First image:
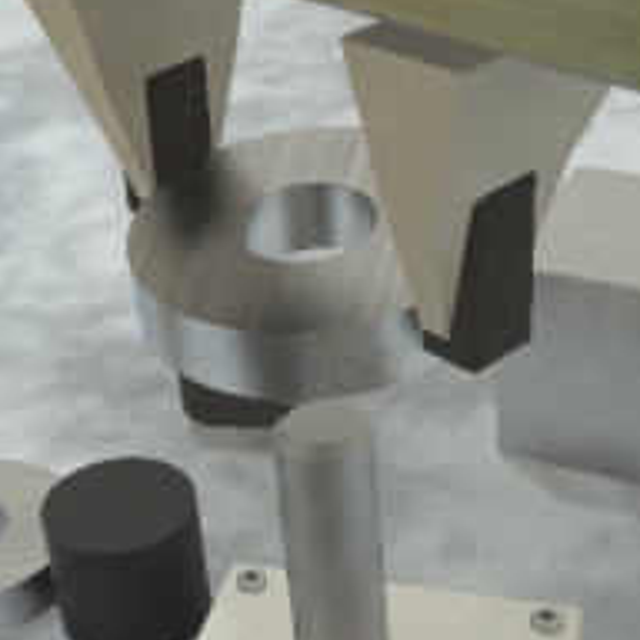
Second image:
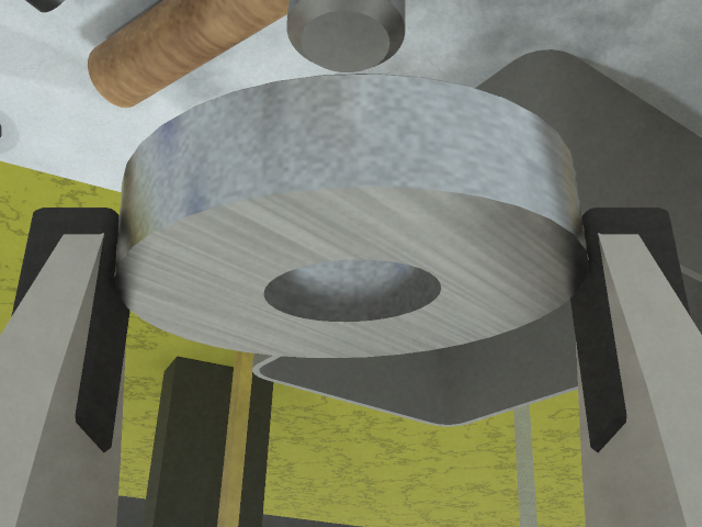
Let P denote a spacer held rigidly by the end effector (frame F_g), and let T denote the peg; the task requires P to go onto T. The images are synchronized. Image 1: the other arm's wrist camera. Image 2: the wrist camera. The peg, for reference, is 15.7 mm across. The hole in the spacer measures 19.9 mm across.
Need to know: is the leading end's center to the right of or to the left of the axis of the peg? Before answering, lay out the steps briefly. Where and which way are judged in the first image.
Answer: Leading end at [314, 287], peg at [321, 421]
Gap along the axis ≈ 24.2 mm
Pushed straight on, it lands at [327, 425]
Its miss has a component of 5.4 px to the right
Scale that way ≈ 6.59 px/mm
Offset = 5.4 / 6.59 = 0.8 mm
Final answer: right

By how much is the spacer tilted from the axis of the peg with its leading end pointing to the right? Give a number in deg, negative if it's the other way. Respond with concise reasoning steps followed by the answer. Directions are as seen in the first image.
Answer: Leading end at [314, 287]
10 mm back along its center line: [308, 230]
If it were straight, that would be at [309, 225]
The difference has a component of 1.7 px to the left
At about 7.12 px/mm, that's 1.7 / 7.12 = 0.2 mm
Its back end leans asin(0.2 / 10) = 1° that way, so its leading end points to the right
Final answer: 1

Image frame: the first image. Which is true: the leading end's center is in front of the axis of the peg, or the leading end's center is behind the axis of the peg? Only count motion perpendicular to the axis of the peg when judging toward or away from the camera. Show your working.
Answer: The first image: leading end at [314, 287], peg at [321, 421]
The second image: leading end at [349, 201], peg at [345, 43]
Let g be the gap along the axis, d the offset away from the first image's camera, and s the offset to the right in the first image
s ≈ 0.8 mm
In the first image it looks 19.5 mm out along the axis: 0.83 g + 0.56 d = 19.5
In the second image it looks 18.0 mm out along the axis: 0.74 g - 0.43 d - 0.52 s = 18.0
Solving: g = 24.2 mm, d = -1.1 mm
Final answer: in front

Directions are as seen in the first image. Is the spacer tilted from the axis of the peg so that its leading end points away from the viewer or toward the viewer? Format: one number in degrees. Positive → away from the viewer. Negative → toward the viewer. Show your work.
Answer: If it were straight, the spacer would be seen about 61° from end-on
It's seen about 54° from end-on
Its back end leans 61 - 54 = 7° toward the viewer, so its leading end points away from the viewer
Final answer: 7

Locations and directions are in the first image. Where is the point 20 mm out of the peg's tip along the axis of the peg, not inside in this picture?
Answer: [311, 309]

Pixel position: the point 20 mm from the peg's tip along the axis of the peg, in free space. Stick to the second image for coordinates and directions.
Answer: [339, 170]

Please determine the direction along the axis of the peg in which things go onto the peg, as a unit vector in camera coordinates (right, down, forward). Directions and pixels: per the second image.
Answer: [0.03, -0.88, 0.47]

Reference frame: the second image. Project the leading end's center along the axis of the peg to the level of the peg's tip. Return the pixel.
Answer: [355, 43]

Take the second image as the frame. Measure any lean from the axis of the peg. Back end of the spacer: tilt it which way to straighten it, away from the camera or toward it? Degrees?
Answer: Toward the camera, 5°

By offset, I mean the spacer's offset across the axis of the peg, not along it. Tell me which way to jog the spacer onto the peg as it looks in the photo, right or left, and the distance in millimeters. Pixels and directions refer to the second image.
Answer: Left, 1.3 millimeters
